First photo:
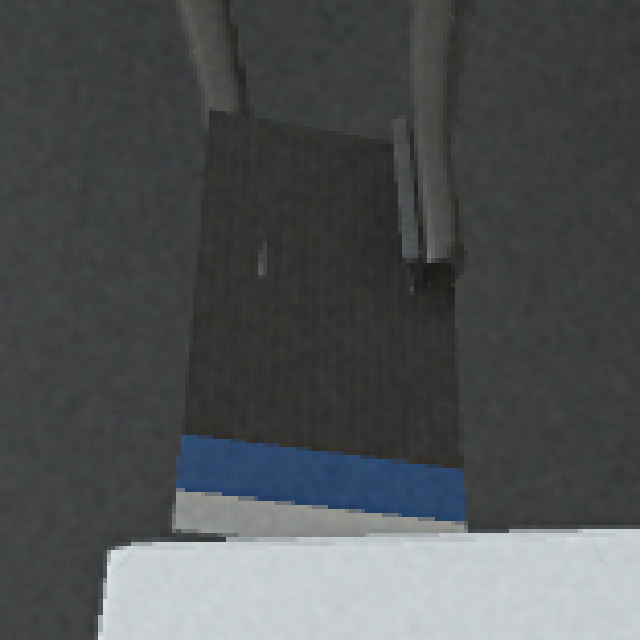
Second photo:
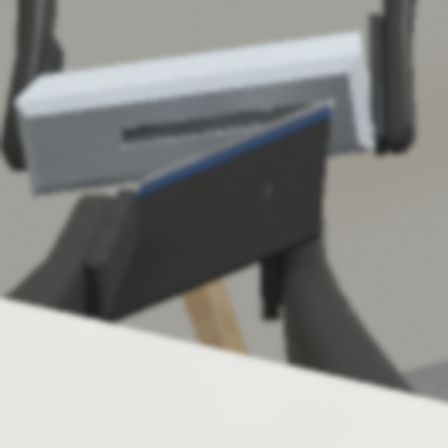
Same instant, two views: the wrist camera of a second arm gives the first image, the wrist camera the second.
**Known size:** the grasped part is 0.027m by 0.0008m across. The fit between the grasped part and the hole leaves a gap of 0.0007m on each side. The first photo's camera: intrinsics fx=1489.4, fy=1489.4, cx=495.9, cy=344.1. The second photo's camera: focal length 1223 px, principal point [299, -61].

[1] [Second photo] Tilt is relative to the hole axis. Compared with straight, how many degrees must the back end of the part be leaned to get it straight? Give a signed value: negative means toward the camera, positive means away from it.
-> +2°
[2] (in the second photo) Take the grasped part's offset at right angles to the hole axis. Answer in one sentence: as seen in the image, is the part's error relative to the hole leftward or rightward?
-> Its error is rightward.
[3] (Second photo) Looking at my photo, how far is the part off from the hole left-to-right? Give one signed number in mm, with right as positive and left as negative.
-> +2 mm
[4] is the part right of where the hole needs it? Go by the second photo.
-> yes
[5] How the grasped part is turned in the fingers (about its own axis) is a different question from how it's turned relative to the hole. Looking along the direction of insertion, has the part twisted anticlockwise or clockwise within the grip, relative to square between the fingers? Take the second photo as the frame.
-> anticlockwise
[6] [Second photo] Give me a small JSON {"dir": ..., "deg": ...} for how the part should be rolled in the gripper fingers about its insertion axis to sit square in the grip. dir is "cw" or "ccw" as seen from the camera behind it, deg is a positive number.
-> {"dir": "cw", "deg": 23}
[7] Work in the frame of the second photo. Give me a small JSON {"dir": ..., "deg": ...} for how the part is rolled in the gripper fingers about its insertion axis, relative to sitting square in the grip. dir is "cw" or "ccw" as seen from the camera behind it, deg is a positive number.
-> {"dir": "ccw", "deg": 23}
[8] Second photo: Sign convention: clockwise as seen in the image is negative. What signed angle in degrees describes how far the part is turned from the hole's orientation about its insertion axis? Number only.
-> 15
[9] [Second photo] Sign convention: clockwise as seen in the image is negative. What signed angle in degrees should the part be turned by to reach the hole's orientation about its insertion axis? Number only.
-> -15
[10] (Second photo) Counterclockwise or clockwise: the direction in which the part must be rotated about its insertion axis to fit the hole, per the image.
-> clockwise
